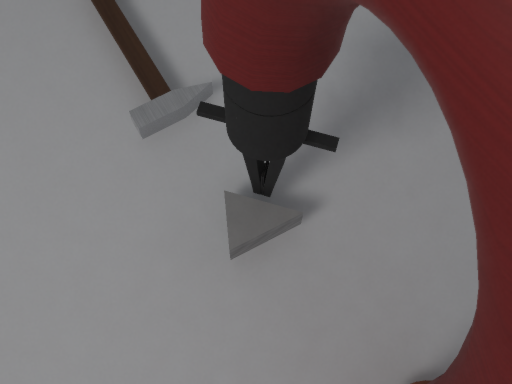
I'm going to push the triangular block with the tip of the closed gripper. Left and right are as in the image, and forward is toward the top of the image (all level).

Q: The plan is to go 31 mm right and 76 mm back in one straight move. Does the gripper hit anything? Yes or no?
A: Yes
